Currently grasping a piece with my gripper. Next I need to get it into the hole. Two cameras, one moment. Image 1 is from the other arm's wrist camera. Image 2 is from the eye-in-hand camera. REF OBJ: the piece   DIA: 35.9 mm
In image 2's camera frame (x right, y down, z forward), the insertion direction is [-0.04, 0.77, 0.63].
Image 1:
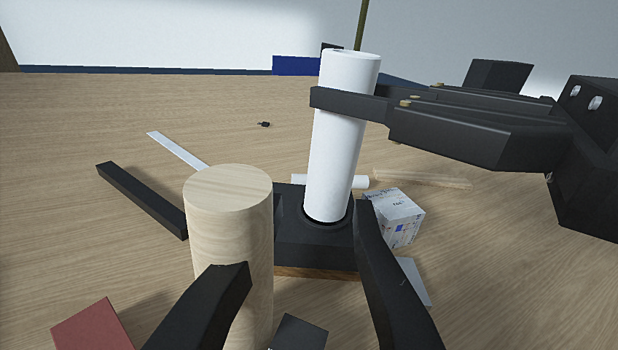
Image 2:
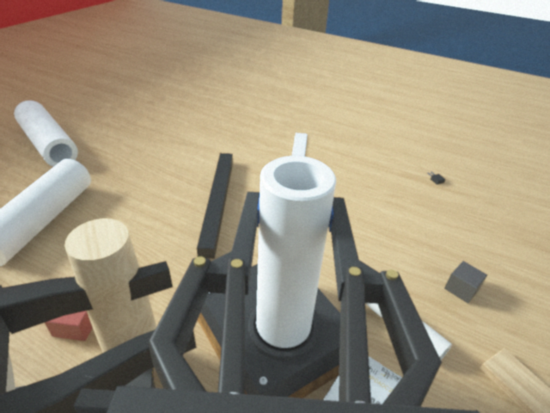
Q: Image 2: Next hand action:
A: It's lined up and straight, so push it straight in.
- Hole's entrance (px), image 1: [324, 209]
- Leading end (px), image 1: [324, 207]
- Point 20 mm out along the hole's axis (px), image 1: [327, 190]
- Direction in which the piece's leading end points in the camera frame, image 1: [-0.11, 0.85, 0.52]
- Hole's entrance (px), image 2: [283, 324]
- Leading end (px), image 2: [283, 323]
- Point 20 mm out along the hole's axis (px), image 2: [285, 306]
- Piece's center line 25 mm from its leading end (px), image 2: [286, 299]
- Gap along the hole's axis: 1.8 mm
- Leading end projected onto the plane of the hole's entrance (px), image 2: [283, 324]
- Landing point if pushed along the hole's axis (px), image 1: [324, 209]

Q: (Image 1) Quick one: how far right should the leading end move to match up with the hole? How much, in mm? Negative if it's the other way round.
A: 0.0
